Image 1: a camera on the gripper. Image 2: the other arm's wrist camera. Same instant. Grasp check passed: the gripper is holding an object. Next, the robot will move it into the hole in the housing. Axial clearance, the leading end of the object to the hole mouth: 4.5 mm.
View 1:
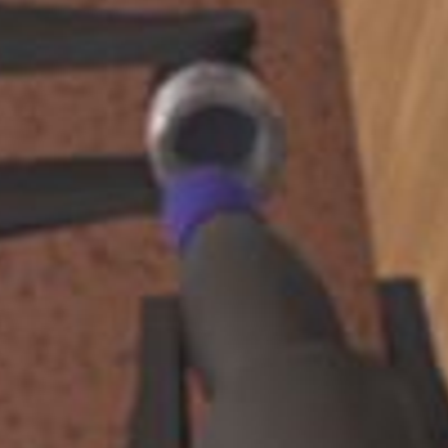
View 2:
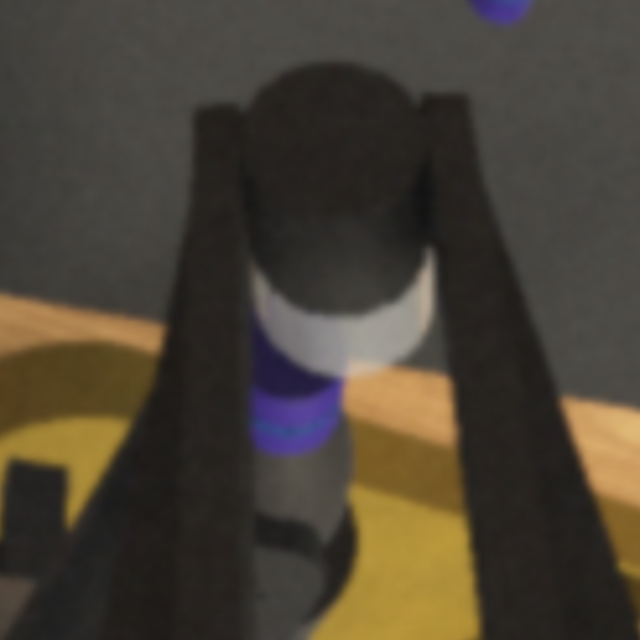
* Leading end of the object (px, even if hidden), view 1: [209, 207]
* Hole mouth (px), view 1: [218, 150]
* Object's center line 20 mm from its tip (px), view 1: [243, 289]
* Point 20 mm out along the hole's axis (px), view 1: [231, 208]
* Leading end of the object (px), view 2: [289, 345]
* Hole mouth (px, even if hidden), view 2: [344, 297]
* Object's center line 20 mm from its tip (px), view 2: [280, 432]
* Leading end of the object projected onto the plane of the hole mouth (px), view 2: [286, 318]
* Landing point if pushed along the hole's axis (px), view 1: [207, 194]

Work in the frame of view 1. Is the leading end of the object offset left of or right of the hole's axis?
Left

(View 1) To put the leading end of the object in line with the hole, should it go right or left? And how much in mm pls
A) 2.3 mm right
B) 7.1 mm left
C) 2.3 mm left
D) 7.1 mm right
A

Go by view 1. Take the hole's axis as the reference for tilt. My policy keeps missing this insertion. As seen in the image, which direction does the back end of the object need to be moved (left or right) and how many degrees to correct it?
Left, 5 degrees

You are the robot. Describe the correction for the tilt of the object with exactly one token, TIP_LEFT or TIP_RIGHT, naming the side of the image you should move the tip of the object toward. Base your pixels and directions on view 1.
TIP_RIGHT

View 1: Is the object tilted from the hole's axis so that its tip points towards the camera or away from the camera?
Towards

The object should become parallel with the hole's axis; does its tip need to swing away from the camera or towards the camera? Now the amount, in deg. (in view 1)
6° away

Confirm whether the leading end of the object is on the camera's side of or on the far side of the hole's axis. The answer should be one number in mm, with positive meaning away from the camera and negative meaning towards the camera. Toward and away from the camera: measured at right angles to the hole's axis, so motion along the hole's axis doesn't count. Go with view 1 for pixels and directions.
4.9
